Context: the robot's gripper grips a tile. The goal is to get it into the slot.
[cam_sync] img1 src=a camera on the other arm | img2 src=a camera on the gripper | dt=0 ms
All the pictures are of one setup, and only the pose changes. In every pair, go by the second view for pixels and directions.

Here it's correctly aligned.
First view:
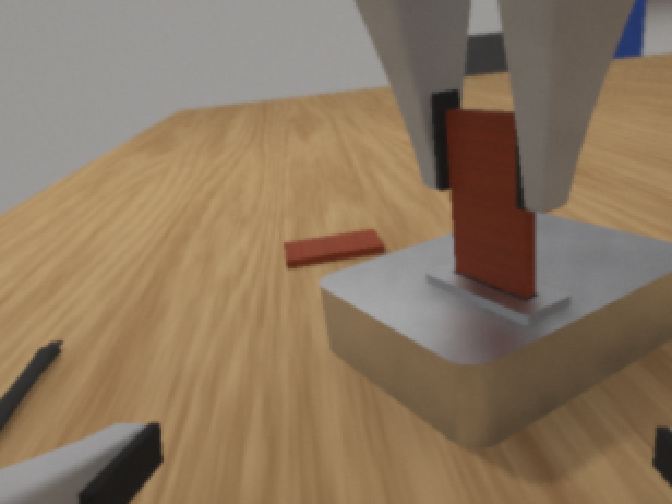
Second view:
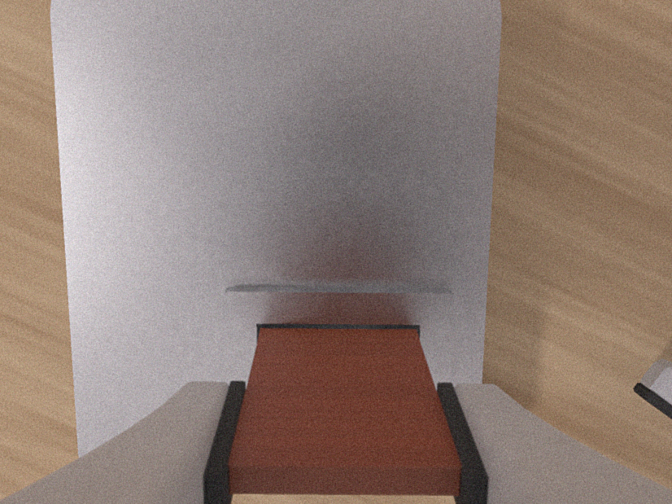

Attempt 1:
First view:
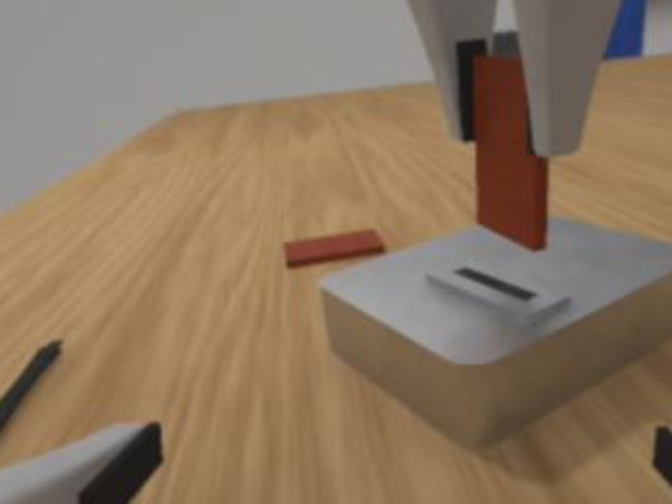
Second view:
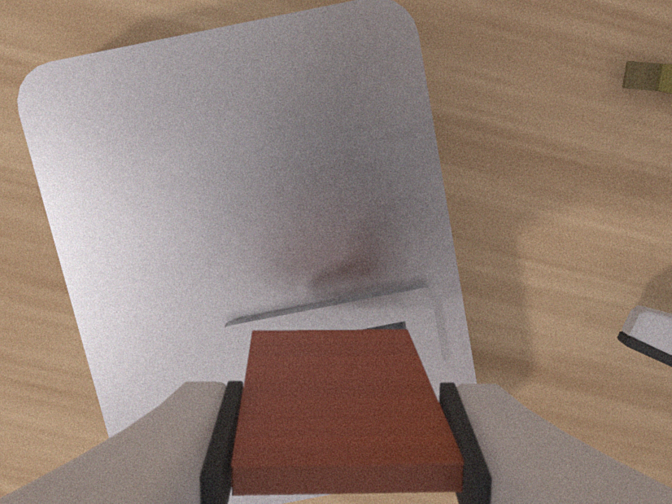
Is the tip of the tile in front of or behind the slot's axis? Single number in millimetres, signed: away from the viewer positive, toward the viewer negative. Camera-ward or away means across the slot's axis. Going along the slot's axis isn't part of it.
-5.7
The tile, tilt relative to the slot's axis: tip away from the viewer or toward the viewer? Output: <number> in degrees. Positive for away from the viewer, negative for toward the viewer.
0
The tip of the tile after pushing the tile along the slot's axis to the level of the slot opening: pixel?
(328, 316)

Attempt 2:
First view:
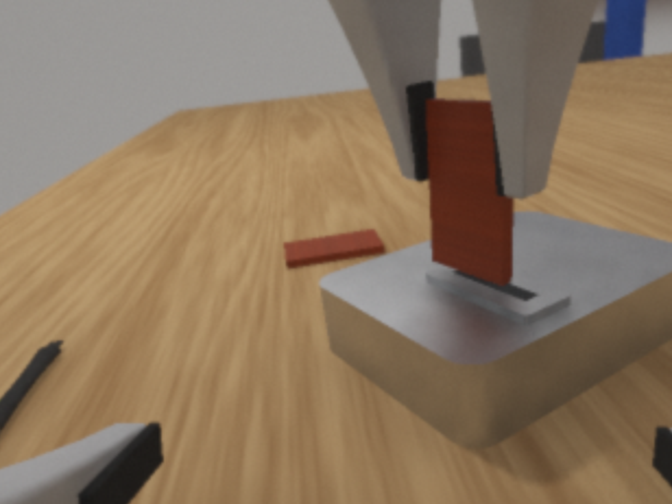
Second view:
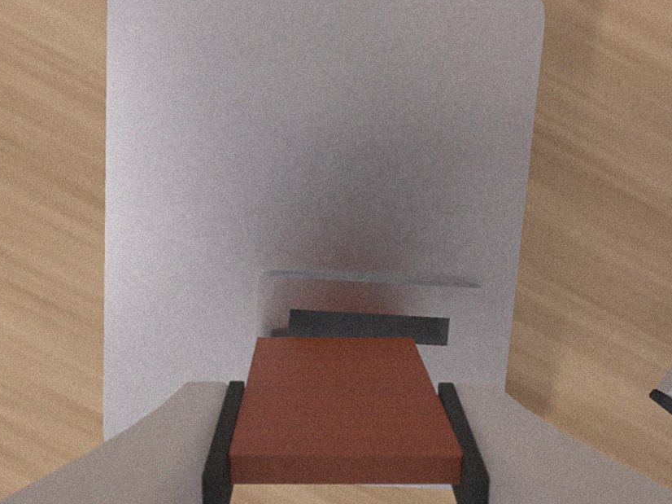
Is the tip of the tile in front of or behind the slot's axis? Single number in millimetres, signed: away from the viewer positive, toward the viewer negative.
1.7
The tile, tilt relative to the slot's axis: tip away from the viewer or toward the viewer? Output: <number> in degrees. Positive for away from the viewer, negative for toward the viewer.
2
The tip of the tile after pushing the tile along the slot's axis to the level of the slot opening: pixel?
(334, 342)

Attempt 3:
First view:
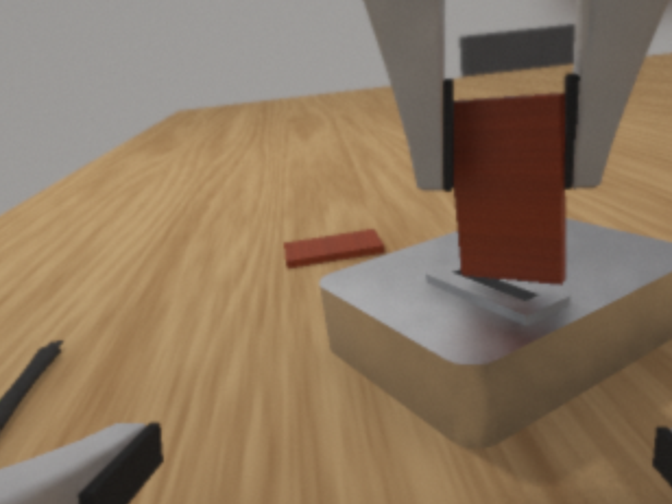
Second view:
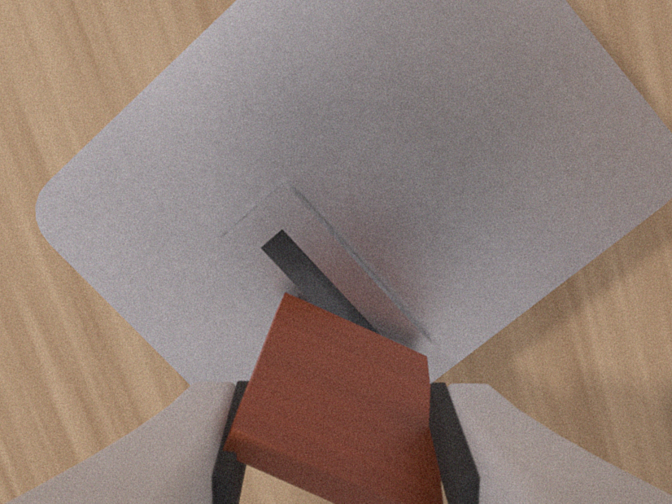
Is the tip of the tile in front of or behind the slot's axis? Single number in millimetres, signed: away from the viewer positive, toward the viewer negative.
4.4
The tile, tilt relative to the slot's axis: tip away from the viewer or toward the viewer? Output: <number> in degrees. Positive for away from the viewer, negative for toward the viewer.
0
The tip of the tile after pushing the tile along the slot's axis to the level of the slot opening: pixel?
(352, 324)
